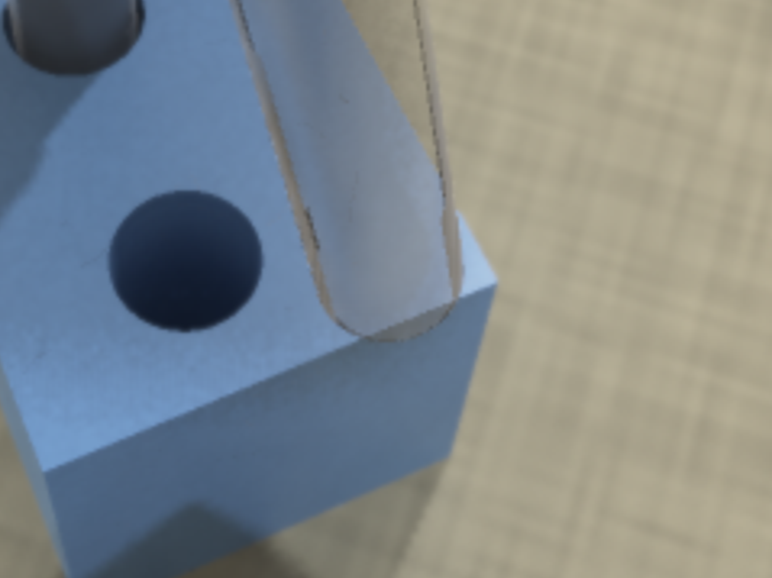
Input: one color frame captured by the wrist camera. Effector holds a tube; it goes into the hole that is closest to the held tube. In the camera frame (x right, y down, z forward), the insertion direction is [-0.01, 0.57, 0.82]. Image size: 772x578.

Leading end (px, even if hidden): [390, 277]
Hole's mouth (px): [185, 259]
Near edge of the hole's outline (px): [180, 331]
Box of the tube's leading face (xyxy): [323, 216, 457, 340]
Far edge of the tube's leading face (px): [390, 216]
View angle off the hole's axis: 25°
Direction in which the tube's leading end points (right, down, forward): [0.15, 0.57, 0.81]
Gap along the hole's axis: 11.8 mm
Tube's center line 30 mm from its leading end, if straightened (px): [428, 36]
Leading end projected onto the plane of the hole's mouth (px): [379, 347]

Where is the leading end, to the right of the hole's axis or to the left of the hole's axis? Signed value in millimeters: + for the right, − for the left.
14.2

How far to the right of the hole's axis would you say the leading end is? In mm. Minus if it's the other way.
14.2

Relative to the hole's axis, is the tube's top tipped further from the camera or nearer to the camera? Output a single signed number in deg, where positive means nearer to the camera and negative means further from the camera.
0

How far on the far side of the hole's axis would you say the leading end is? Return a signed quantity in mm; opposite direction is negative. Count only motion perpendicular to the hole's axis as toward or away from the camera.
-6.1

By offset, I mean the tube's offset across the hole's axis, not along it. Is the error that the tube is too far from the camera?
No

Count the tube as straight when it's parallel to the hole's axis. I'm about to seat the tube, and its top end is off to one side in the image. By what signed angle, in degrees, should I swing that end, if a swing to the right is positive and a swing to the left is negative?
9°
